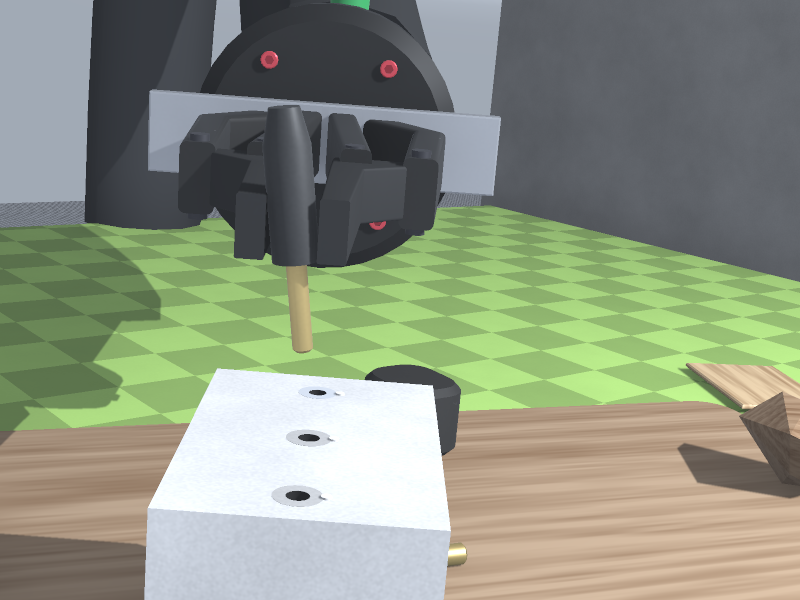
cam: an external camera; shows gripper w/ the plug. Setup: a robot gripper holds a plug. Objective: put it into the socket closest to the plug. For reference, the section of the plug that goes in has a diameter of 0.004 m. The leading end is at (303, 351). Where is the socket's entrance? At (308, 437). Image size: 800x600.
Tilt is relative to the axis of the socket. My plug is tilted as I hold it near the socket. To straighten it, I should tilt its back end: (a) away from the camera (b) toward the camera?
a
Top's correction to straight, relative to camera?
2° away from the camera.
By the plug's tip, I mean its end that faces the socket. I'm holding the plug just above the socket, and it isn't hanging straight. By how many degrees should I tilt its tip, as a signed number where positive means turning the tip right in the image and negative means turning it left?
-8°
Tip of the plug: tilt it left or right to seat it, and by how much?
Left by 8°
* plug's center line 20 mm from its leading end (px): (295, 250)
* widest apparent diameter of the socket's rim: 22 px
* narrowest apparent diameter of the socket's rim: 8 px
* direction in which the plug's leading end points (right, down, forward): [0.05, 0.96, 0.27]
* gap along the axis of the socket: 17.5 mm
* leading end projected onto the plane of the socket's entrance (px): (297, 436)
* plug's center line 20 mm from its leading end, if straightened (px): (310, 249)
